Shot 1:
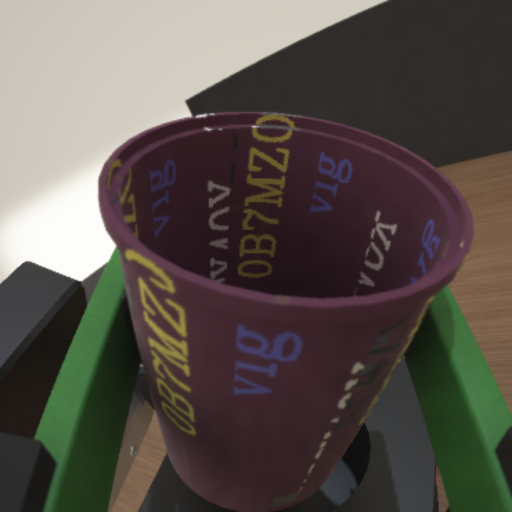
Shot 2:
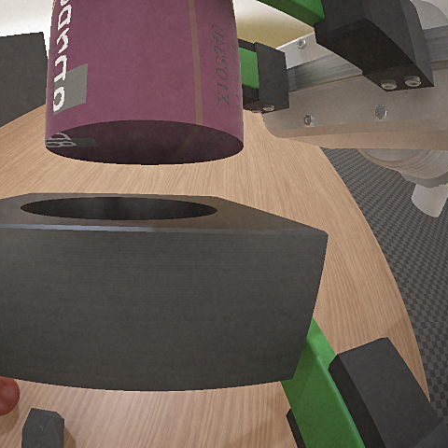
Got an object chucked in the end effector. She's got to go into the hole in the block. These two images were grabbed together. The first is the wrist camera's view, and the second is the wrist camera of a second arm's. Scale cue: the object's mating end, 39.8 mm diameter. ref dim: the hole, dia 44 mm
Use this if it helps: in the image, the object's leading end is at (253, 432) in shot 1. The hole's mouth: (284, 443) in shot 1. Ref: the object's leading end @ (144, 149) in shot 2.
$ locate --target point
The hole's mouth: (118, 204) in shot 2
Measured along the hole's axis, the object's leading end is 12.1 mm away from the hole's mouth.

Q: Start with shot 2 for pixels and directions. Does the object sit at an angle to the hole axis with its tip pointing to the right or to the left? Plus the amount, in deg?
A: 0 degrees
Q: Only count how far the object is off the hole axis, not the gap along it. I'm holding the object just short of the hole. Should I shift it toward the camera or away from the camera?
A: I should shift it away from the camera.
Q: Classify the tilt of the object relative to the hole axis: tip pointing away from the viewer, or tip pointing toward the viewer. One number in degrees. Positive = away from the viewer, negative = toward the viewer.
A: -7
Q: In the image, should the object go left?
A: Yes
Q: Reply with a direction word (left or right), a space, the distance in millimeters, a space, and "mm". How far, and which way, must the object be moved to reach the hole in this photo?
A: left 5.2 mm
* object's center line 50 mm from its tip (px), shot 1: (277, 263)
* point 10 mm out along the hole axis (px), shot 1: (283, 423)
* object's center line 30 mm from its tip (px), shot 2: (143, 28)
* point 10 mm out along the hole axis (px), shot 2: (119, 160)
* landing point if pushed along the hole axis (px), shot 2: (142, 208)
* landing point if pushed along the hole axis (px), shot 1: (255, 455)
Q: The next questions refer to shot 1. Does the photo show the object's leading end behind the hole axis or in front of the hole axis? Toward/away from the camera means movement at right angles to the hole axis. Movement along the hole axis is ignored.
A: in front
